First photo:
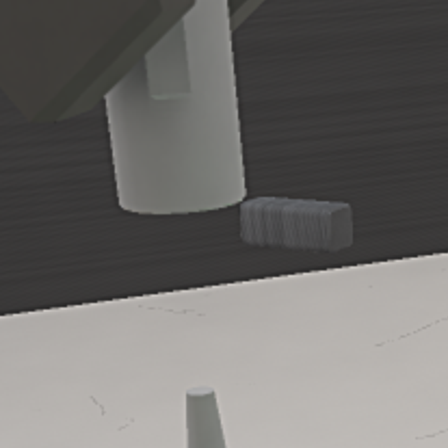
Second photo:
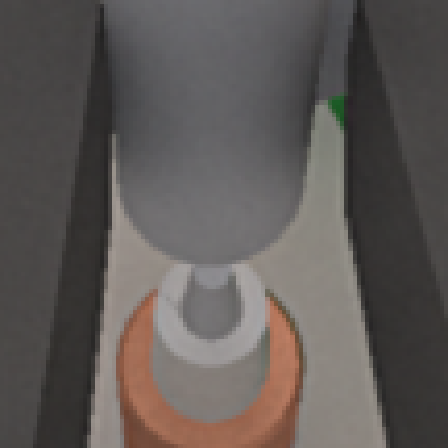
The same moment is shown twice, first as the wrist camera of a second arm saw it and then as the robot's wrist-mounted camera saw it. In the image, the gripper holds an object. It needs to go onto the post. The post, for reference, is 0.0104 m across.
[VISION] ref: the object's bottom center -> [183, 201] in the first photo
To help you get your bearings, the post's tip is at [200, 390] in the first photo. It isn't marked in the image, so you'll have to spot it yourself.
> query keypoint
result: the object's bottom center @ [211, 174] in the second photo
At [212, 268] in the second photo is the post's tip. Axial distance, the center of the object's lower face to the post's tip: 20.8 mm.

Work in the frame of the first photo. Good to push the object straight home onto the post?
Yes. It's lined up and straight, so slide it straight on.
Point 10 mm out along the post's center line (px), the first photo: [190, 302]
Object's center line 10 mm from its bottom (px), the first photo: [172, 102]
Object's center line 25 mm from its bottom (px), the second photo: [214, 37]
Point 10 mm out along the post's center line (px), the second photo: [213, 228]
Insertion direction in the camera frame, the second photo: [-0.02, 0.49, 0.87]
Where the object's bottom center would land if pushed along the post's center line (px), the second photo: [209, 263]
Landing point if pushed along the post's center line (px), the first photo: [204, 390]
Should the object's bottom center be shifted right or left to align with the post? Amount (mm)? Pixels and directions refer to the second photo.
Right, 0.2 mm
